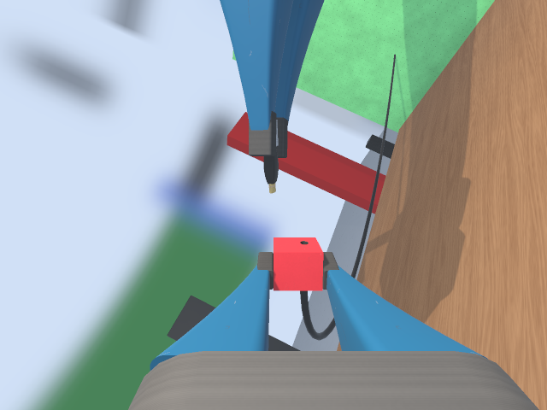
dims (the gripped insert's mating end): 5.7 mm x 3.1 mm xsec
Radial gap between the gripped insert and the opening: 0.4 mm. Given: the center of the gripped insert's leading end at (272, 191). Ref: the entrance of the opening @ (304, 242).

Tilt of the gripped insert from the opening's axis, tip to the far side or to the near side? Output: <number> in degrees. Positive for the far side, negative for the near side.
10
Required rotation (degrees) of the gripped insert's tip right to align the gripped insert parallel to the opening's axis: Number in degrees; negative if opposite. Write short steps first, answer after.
Tip at (272, 191)
10 mm back along its center line: (271, 172)
If it were straight, that would be at (272, 172)
The difference has a component of 0.8 px left
At about 1.97 px/mm, that's 0.8 / 1.97 = 0.4 mm
Its rear end leans asin(0.4 / 10) = 2° that way, so its tip points right
Answer: -2
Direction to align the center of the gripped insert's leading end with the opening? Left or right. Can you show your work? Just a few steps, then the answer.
Tip at (272, 191), opening at (304, 242)
Gap along the axis ≈ 27.4 mm
Pushed straight in, it lands at (272, 243)
Its miss has a component of 31.6 px left
Scale that way ≈ 1.89 px/mm
Offset = 31.6 / 1.89 = 16.7 mm
Answer: Right
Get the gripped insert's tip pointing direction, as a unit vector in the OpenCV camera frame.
[0.05, 0.95, 0.32]
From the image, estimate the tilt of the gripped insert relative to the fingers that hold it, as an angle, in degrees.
12°
